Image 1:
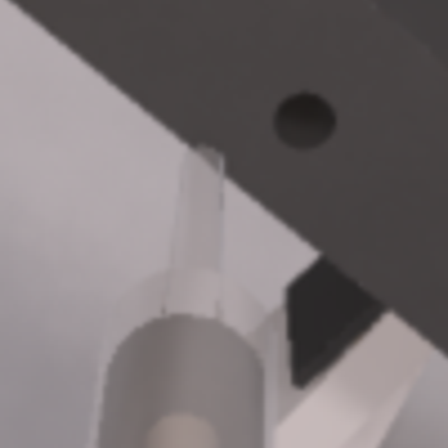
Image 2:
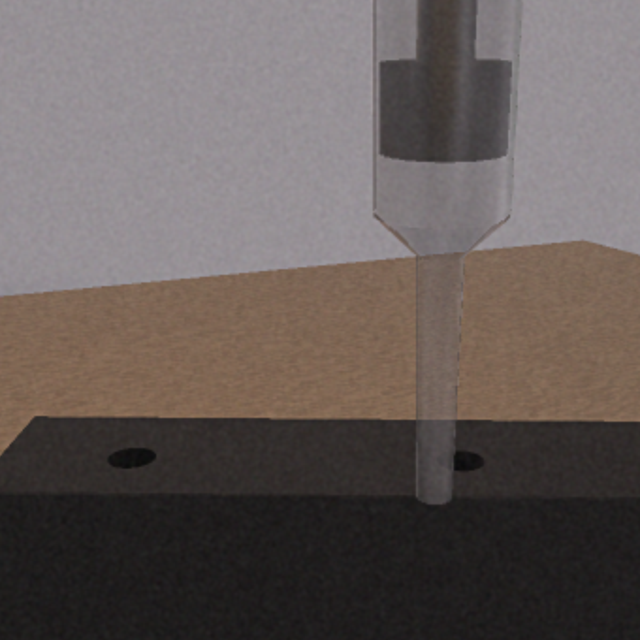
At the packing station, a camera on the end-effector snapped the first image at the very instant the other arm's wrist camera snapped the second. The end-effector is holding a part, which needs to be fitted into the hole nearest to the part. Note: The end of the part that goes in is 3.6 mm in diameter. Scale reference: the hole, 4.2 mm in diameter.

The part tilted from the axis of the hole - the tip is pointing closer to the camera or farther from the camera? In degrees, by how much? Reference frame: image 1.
Closer, 0.8 deg
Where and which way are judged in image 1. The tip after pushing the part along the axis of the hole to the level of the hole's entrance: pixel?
[203, 164]
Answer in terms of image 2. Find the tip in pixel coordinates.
[433, 495]
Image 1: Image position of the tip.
[203, 165]
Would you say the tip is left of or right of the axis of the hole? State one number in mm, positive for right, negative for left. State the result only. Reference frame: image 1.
-7
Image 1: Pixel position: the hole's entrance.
[304, 121]
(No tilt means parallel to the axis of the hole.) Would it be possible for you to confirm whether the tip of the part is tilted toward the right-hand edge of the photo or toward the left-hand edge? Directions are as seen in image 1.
It is tilted toward the right-hand edge.
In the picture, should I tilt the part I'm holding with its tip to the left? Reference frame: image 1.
Yes
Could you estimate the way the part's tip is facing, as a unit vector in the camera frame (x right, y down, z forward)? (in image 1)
[0.07, -0.34, 0.94]
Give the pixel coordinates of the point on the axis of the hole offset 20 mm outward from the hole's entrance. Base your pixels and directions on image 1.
[322, 263]
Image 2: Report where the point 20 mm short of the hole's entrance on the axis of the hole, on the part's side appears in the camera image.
[472, 234]
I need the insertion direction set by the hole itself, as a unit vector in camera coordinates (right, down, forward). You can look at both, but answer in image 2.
[-0.01, 0.95, 0.32]
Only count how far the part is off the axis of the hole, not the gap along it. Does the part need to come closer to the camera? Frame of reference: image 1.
Yes.
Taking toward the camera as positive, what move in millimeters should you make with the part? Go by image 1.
3 mm
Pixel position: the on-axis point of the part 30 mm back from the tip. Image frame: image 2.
[444, 109]
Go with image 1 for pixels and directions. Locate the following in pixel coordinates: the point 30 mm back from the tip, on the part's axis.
[184, 413]
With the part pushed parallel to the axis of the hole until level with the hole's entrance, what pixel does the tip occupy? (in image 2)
[433, 497]
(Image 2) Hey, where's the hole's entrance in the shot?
[460, 460]
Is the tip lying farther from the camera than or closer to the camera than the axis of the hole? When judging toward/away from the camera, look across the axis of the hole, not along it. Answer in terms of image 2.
Closer
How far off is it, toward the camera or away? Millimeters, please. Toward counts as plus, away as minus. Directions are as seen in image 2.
+7 mm
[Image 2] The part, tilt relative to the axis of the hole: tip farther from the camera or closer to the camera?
Farther
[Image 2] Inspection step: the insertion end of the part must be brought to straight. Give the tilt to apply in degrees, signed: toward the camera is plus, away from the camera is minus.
2.3°
